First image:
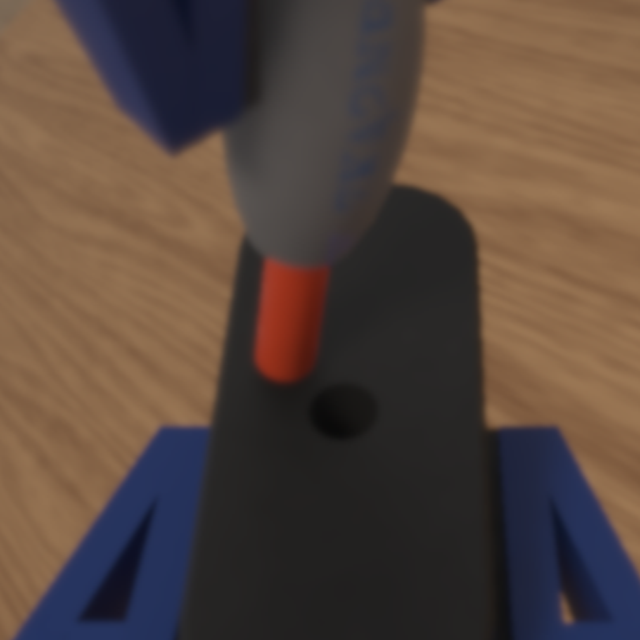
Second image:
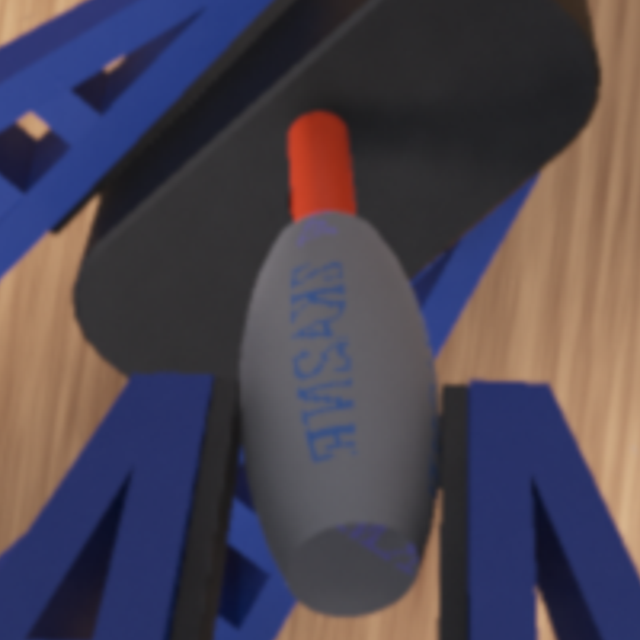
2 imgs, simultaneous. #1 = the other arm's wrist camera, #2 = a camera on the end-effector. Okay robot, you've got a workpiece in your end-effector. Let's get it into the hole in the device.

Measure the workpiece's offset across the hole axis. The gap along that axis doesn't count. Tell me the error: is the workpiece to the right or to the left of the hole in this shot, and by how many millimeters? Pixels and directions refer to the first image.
To the left, 3 millimeters

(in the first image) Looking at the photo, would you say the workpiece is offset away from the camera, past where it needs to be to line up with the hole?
Yes

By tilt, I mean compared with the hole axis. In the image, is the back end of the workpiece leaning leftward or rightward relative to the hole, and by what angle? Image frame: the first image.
Rightward, 8°

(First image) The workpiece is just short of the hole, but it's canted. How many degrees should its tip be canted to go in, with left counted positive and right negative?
-8°
